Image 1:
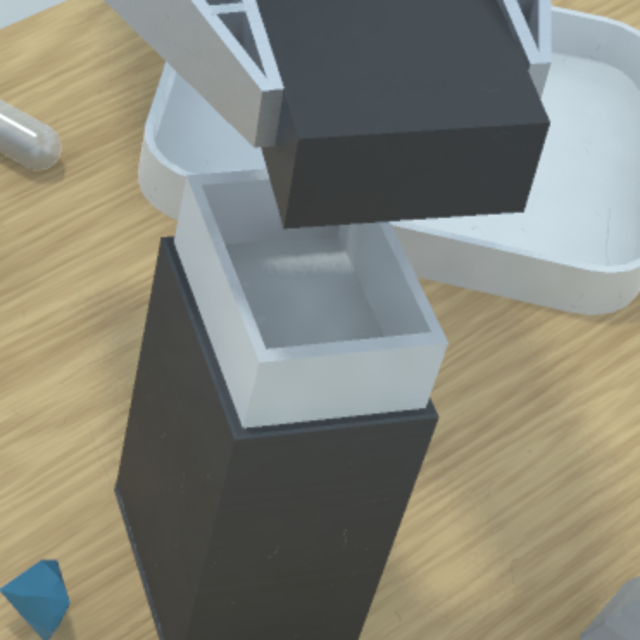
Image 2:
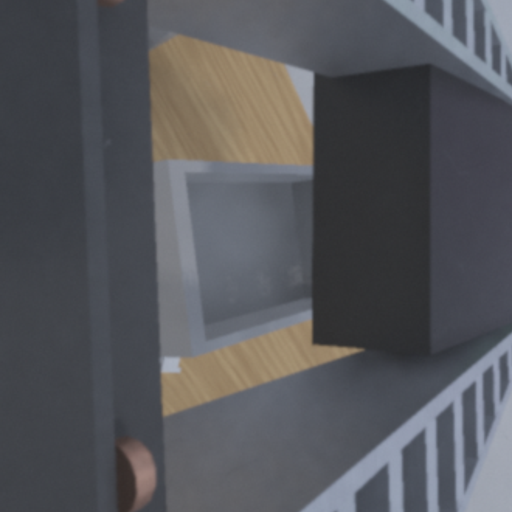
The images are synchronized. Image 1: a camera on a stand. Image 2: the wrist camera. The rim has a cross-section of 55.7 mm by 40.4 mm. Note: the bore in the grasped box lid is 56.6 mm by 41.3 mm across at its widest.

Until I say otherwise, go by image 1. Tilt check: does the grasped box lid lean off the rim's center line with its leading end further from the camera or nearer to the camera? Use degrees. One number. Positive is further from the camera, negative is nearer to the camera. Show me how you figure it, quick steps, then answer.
If it were straight, the grasped box lid would be seen about 52° from end-on
It's seen about 49° from end-on
Its back end leans 52 - 49 = 3° nearer to the camera, so its leading end points further from the camera
So: 3

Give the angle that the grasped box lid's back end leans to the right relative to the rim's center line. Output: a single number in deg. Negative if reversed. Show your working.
Leading end at (366, 112)
20 mm back along its center line: (382, 32)
If it were straight, that would be at (388, 31)
The difference has a component of 5.7 px to the left
At about 5.33 px/mm, that's 5.7 / 5.33 = 1.1 mm
Its back end leans asin(1.1 / 20) = 3° that way, so its leading end points to the right
So: -3

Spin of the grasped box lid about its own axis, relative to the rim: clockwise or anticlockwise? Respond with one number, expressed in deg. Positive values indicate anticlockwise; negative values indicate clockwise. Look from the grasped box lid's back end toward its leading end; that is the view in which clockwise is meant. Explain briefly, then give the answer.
Across its leading end, its midline runs from (252, 119) to (480, 104)
Matched to the rim, that would run from (254, 127) to (476, 97)
So it's rolled about 5° clockwise
So: -5

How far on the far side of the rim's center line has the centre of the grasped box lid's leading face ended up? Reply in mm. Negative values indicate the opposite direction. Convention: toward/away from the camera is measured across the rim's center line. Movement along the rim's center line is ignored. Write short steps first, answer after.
Image 1: leading end at (366, 112), rim at (312, 256)
Image 2: leading end at (409, 214), rim at (284, 244)
Let g be the gap along the axis, d the offset away from image 1's camera, and s the offset to the right in image 1
s ≈ 3.0 mm
In image 1 it looks 30.0 mm out along the axis: 0.74 g + 0.68 d = 30.0
In image 2 it looks 25.7 mm out along the axis: 0.71 g - 0.64 d + 0.31 s = 25.7
Solving: g = 37.7 mm, d = 3.1 mm
So: 3.1

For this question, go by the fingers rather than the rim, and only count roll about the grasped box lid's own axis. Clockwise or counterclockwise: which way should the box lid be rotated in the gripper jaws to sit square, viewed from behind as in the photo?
Counterclockwise

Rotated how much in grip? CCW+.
-3°

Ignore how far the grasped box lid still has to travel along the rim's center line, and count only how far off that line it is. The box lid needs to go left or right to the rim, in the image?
Left

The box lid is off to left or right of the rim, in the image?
Right

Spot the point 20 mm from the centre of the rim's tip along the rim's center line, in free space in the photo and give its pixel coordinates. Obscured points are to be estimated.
(331, 185)

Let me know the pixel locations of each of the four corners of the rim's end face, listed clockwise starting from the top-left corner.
(186, 175), (360, 160), (448, 342), (259, 362)

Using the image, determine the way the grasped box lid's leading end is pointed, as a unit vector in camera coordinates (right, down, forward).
[-0.01, 0.67, 0.75]

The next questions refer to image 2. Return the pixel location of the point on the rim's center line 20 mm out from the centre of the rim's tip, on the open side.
(349, 238)

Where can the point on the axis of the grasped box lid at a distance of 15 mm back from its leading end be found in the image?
(470, 213)

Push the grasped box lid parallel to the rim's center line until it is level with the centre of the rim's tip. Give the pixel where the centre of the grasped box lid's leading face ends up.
(278, 228)

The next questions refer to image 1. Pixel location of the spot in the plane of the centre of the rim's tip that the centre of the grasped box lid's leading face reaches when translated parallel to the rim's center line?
(329, 250)

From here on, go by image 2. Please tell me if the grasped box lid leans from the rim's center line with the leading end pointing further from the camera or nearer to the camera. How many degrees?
Nearer, 1°

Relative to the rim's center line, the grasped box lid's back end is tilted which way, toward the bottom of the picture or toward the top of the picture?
Down

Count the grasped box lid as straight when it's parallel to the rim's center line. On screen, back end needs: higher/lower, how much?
Higher, 4°
